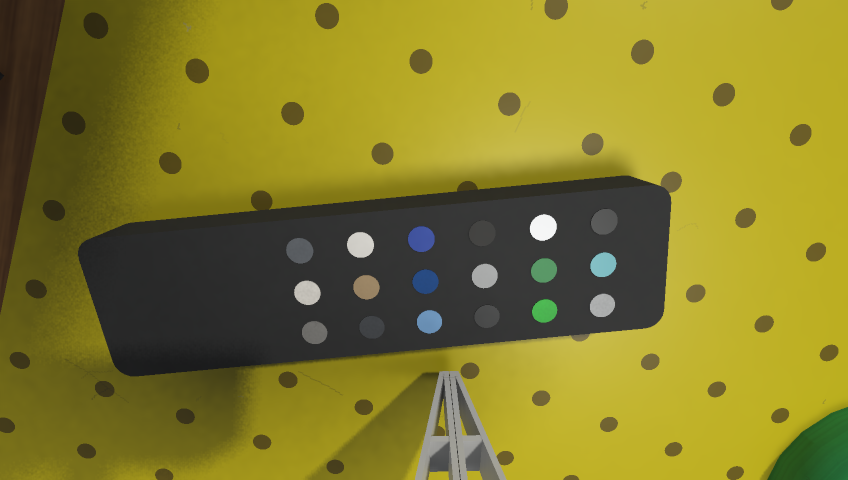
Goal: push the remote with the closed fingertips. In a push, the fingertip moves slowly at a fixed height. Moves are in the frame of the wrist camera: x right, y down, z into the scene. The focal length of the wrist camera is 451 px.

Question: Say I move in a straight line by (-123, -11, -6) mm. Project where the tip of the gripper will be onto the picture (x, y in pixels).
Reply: (39, 351)

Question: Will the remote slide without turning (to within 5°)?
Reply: Yes.

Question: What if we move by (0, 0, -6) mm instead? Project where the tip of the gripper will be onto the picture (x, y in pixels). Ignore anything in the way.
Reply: (449, 388)

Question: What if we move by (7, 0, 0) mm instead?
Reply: (471, 382)
